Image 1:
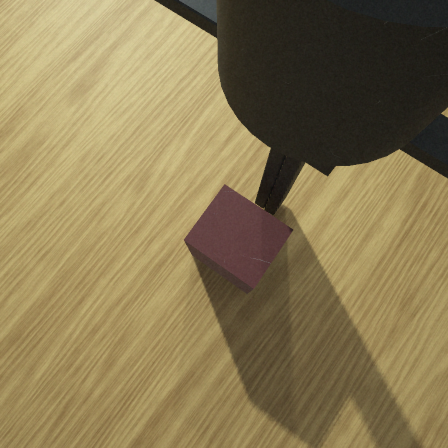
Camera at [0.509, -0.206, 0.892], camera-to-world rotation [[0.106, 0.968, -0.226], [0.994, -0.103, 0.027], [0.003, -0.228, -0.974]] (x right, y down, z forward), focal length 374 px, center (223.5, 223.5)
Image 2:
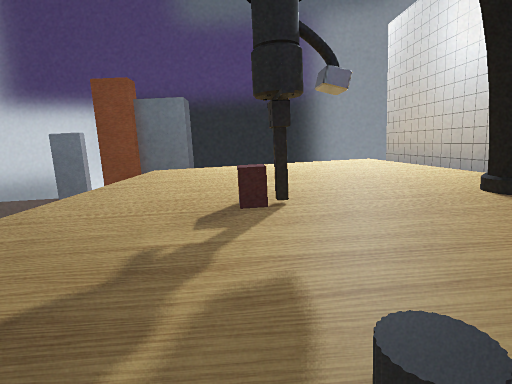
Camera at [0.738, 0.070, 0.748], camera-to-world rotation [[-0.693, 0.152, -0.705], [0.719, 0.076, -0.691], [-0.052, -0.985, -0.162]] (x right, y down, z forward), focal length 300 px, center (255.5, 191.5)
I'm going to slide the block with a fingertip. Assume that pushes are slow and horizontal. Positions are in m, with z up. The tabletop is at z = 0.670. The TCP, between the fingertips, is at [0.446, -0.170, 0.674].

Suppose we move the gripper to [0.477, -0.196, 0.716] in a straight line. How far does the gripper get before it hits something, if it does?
About 0.019 m
